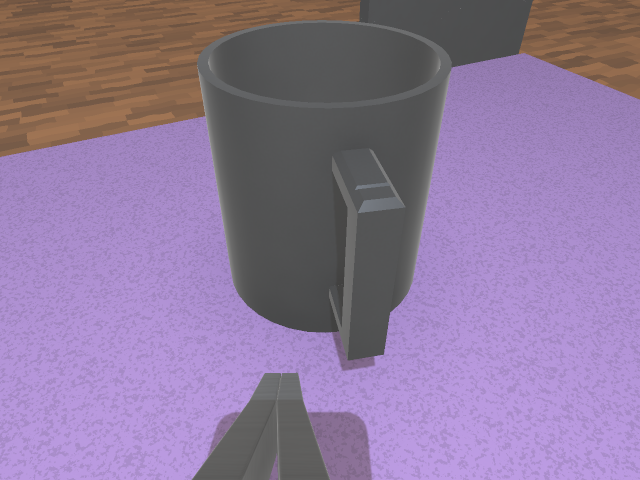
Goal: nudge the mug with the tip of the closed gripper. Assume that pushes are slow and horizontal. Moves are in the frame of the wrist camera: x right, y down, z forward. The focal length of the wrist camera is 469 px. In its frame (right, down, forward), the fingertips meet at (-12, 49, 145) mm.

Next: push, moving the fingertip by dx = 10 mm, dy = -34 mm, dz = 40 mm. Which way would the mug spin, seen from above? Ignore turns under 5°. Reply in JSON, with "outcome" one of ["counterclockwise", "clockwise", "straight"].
{"outcome": "straight"}
